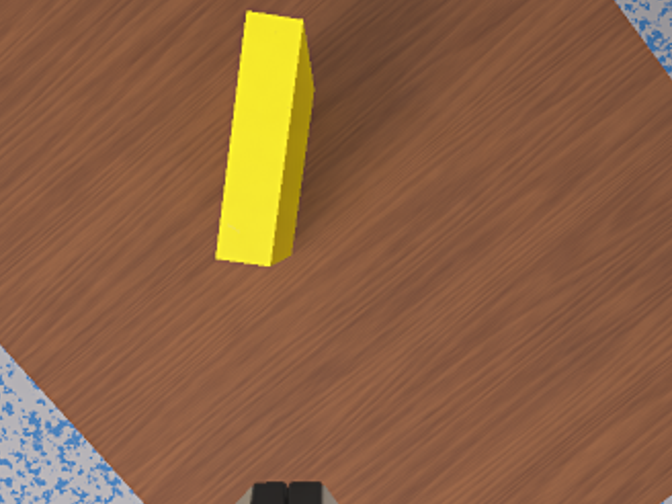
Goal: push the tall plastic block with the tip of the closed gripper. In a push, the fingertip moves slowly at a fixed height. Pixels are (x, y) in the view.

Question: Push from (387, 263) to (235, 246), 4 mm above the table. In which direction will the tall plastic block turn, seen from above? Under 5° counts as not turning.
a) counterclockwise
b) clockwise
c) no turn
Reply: b
